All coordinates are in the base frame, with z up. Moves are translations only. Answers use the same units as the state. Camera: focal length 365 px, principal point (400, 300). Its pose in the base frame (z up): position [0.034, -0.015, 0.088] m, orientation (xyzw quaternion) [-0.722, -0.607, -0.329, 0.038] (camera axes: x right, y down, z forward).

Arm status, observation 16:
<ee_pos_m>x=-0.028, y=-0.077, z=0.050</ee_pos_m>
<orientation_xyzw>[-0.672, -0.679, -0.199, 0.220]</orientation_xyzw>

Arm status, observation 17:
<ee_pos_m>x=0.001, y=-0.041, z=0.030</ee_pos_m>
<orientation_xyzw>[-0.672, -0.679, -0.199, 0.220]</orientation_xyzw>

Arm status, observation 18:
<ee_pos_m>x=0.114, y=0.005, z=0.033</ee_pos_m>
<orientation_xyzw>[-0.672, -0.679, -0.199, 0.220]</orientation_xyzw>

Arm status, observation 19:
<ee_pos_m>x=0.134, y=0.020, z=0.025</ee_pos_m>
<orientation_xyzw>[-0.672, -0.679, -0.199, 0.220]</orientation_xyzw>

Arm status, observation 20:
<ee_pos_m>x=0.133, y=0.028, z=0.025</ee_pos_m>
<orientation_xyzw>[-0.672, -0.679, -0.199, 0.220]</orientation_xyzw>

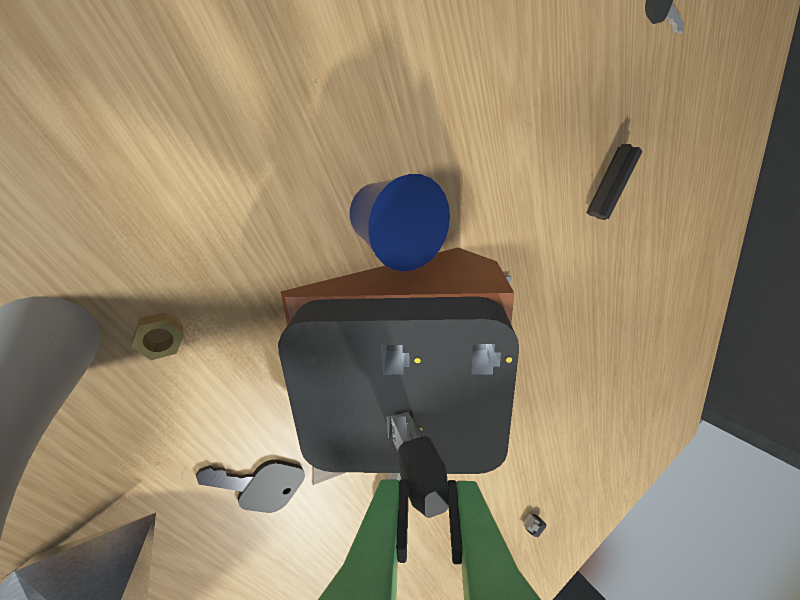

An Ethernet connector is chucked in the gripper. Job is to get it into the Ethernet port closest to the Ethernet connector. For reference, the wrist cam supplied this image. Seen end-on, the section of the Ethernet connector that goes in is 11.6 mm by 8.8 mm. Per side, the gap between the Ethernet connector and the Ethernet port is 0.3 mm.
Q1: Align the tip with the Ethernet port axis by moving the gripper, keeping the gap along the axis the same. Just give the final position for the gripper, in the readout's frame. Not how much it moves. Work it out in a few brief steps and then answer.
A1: Now at x=0.133, y=0.028, z=0.025
Move by x=0.004, y=-0.001, z=-0.001
x: 0.133 + 0.004 = 0.137
y: 0.028 - 0.001 = 0.027
z: 0.025 - 0.001 = 0.024
So: x=0.137, y=0.027, z=0.024

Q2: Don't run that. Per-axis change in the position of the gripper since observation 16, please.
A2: x=0.161, y=0.105, z=-0.025

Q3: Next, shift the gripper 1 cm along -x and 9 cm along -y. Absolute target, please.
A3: x=0.123, y=-0.062, z=0.025
